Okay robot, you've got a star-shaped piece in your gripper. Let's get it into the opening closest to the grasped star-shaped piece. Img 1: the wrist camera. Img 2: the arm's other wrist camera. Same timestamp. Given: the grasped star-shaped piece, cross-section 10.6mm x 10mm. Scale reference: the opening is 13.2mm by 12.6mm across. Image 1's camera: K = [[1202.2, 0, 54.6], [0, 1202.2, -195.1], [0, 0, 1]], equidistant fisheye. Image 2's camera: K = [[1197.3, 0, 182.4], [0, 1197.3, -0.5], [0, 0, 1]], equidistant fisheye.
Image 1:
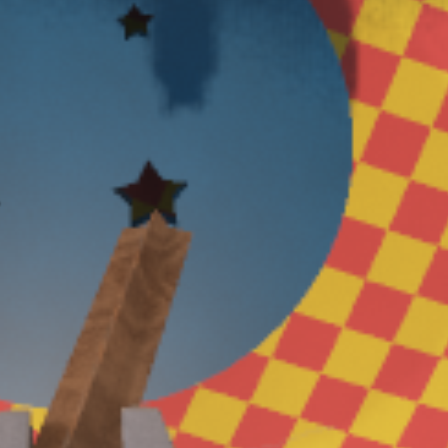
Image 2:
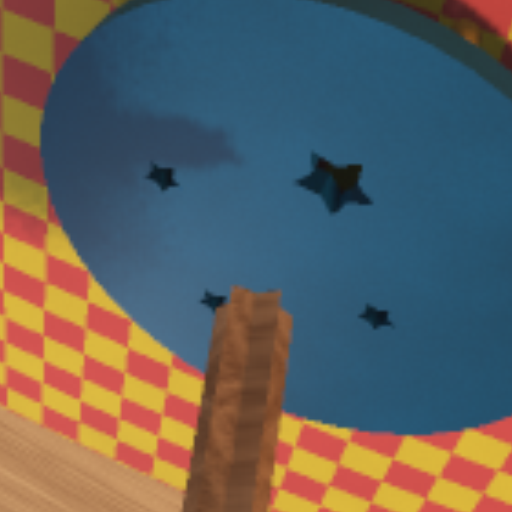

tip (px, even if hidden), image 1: (158, 238)
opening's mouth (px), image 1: (151, 198)
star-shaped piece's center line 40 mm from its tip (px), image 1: (98, 408)
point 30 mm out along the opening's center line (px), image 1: (148, 257)
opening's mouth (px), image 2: (334, 184)
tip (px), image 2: (255, 302)
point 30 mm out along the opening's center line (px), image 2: (260, 329)
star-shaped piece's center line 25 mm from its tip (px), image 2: (231, 466)
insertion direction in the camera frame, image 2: [0.41, -0.55, 0.73]
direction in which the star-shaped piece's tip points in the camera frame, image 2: [0.15, -0.67, 0.73]
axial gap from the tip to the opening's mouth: 27 mm
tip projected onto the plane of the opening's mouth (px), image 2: (321, 175)
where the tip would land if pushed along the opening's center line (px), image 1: (160, 188)
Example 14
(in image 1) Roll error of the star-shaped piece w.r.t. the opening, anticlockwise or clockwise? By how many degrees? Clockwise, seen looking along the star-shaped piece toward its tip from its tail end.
clockwise, 4°
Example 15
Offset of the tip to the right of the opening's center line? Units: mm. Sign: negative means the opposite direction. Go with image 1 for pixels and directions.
1
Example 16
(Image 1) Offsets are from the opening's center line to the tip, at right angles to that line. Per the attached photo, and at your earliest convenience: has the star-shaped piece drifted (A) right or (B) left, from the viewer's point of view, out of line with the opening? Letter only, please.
A
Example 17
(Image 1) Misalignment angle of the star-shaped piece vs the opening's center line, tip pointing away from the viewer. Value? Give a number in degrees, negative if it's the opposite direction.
-14
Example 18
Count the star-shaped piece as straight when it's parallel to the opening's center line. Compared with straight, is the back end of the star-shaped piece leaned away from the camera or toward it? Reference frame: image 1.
Away from the camera
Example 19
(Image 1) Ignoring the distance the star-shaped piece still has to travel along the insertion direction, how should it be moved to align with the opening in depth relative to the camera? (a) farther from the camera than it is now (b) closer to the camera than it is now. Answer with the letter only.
a
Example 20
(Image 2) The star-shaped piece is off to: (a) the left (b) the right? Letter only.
a
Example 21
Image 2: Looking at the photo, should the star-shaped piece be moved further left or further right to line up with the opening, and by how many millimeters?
Further right, 2 mm
